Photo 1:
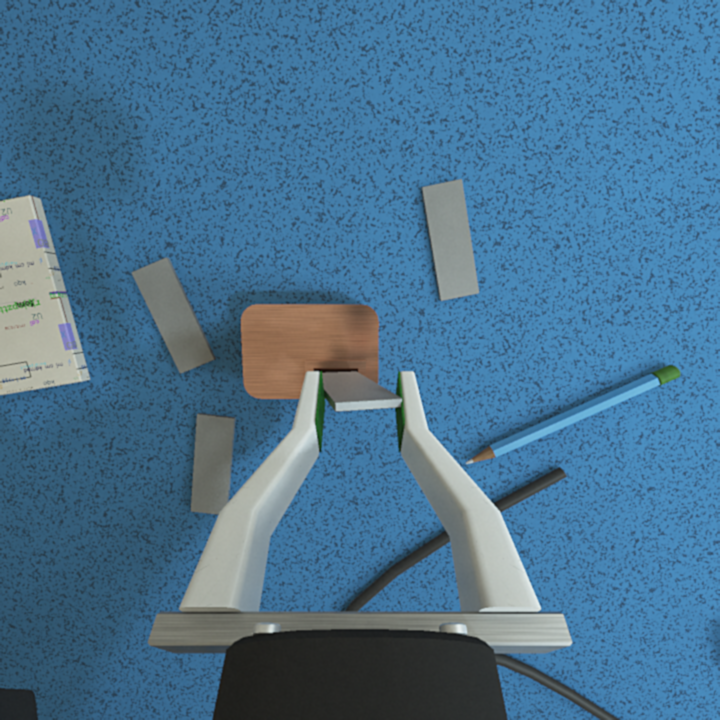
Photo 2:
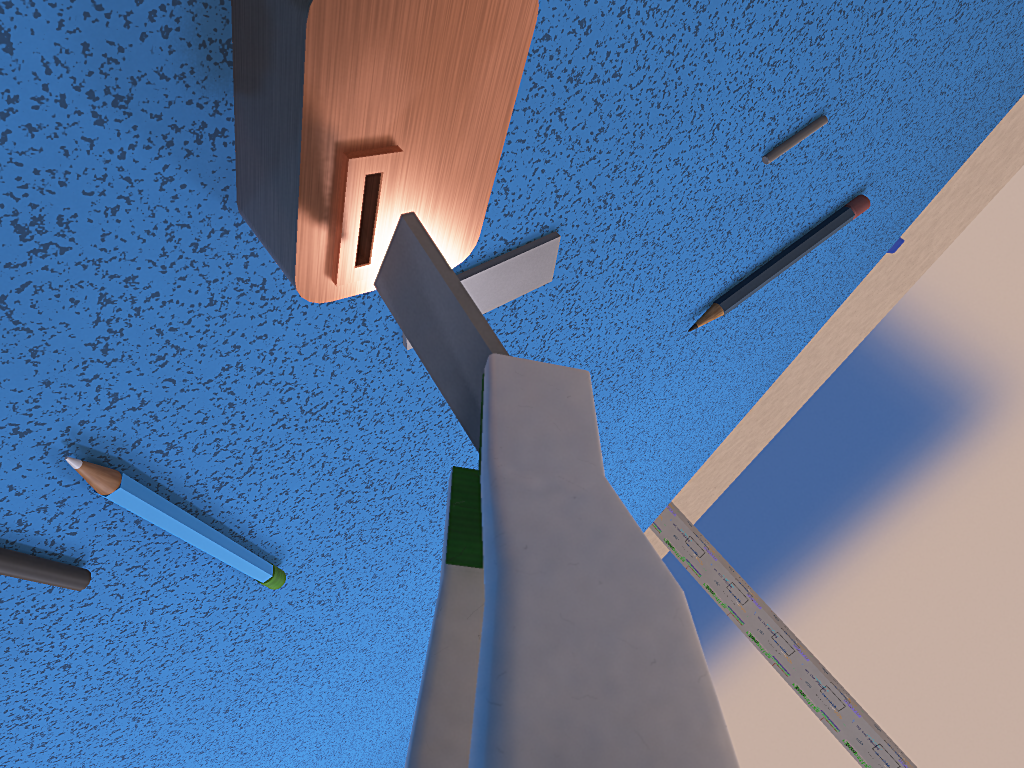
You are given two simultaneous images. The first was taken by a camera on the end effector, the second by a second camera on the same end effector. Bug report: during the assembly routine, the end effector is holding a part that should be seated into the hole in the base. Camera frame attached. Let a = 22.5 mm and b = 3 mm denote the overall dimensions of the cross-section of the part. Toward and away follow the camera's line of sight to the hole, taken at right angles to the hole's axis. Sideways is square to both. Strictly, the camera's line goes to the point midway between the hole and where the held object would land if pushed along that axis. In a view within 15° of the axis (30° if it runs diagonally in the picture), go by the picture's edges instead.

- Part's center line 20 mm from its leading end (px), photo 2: [441, 326]
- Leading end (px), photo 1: [334, 375]
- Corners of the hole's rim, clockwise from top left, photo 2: [366, 175], [382, 173], [369, 263], [355, 267]
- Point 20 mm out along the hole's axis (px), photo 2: [419, 280]
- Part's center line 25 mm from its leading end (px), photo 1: [344, 384]
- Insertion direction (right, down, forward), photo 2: [-0.59, -0.67, 0.44]
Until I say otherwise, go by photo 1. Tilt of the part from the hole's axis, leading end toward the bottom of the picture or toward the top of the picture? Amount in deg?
1° down
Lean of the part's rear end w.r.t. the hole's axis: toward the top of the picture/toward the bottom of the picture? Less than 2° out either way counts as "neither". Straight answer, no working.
neither
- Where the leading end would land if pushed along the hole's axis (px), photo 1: [335, 372]
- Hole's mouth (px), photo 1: [335, 372]
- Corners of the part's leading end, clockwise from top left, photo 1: [311, 373], [356, 371], [356, 377], [311, 379]
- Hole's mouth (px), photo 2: [368, 222]
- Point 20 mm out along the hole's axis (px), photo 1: [332, 379]
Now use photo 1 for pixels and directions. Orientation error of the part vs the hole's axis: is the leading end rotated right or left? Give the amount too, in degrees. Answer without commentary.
14° left
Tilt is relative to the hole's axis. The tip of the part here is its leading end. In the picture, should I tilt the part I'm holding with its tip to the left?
No
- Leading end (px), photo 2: [391, 249]
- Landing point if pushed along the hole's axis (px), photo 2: [368, 222]
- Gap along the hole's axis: 1.0 cm
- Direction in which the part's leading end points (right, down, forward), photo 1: [-0.25, -0.11, 0.96]
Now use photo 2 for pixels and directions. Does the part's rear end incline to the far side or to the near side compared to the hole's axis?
Far side
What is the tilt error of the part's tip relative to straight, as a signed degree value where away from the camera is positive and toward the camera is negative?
-12°
